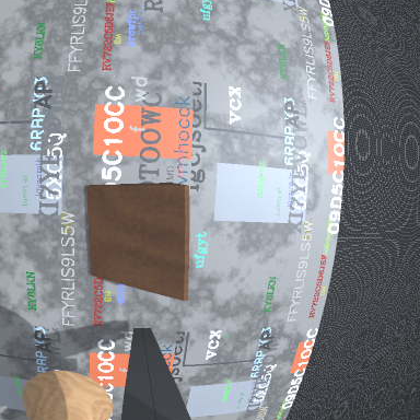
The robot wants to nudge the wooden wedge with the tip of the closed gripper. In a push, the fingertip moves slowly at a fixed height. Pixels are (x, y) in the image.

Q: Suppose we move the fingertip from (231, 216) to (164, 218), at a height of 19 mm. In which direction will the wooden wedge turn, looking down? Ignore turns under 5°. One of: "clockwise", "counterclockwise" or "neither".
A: counterclockwise

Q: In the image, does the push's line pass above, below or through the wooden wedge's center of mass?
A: Above it

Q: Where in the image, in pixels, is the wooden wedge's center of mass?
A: (145, 234)

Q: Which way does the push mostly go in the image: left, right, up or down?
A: left
